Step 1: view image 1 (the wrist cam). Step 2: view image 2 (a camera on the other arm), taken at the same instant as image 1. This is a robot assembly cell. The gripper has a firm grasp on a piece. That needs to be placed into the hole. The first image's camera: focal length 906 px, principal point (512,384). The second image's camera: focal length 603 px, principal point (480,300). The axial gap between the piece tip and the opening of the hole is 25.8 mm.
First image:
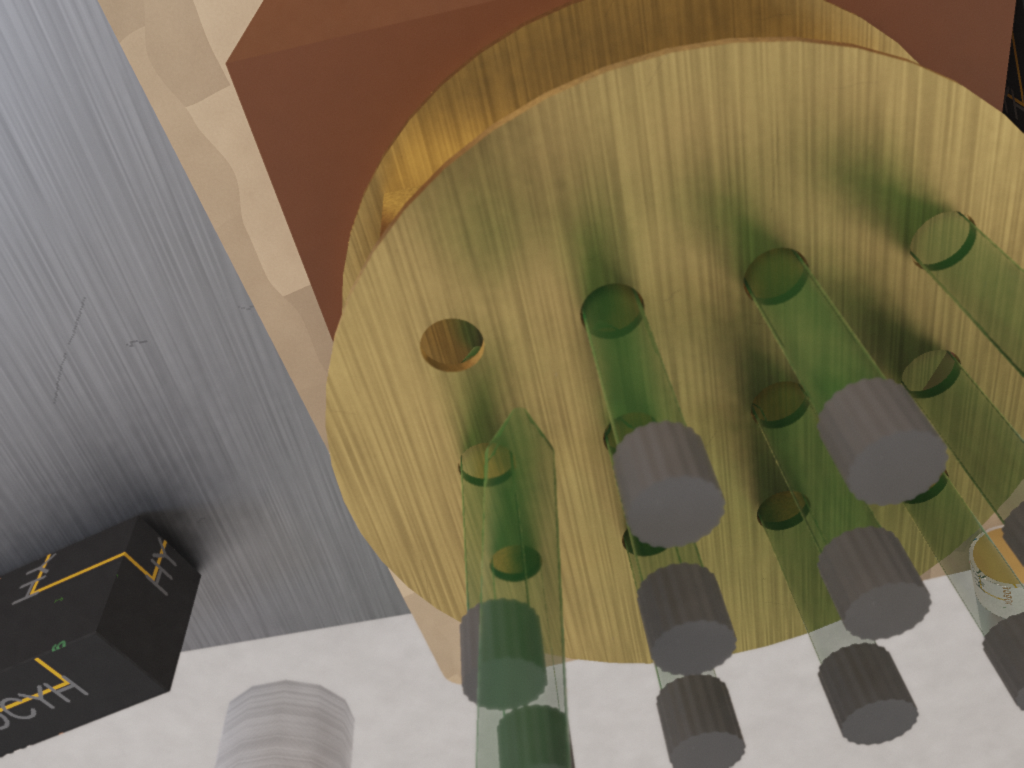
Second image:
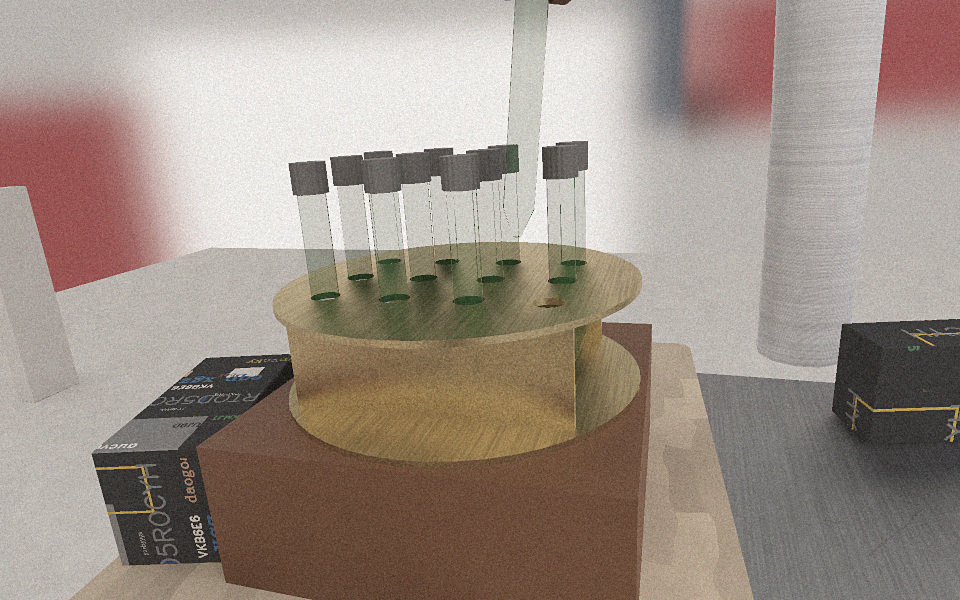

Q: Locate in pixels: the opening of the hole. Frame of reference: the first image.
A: (452,345)

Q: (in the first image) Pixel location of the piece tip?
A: (519,413)

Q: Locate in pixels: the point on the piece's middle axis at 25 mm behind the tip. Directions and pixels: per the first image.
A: (520,522)

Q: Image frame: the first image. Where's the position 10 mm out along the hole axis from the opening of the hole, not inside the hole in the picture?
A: (453,374)

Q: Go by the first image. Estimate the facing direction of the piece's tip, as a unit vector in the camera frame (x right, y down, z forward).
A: [0.00, -0.66, 0.75]

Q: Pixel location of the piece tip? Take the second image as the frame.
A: (516,236)

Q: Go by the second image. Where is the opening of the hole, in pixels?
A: (548,302)

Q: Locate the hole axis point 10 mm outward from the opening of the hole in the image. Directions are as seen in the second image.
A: (548,277)

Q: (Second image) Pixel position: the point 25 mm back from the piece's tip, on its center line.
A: (521,169)

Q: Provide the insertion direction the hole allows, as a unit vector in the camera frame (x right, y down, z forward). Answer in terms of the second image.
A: [0.06, 0.96, 0.29]

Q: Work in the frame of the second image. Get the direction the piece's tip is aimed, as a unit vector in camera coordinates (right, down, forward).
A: [-0.05, 0.97, 0.24]

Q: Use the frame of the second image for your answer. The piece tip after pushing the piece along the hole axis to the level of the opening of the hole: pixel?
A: (519,301)

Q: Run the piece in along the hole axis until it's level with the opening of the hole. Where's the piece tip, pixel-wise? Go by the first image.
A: (509,334)

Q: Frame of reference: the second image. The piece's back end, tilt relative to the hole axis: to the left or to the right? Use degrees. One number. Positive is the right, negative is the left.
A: 6

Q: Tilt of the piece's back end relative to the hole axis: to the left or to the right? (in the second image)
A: Right

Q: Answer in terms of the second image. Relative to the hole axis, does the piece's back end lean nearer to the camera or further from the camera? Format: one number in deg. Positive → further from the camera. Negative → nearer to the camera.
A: 3

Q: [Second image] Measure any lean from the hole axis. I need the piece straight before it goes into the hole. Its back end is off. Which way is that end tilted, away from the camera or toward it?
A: Away from the camera.

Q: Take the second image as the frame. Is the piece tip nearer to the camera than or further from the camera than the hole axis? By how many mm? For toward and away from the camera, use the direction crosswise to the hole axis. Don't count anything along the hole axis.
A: 2.6 mm further

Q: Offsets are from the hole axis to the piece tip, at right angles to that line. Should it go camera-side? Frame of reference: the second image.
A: Yes.

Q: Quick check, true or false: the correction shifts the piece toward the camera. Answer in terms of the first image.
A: False

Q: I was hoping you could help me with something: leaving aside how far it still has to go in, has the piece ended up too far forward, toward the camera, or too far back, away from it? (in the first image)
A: forward
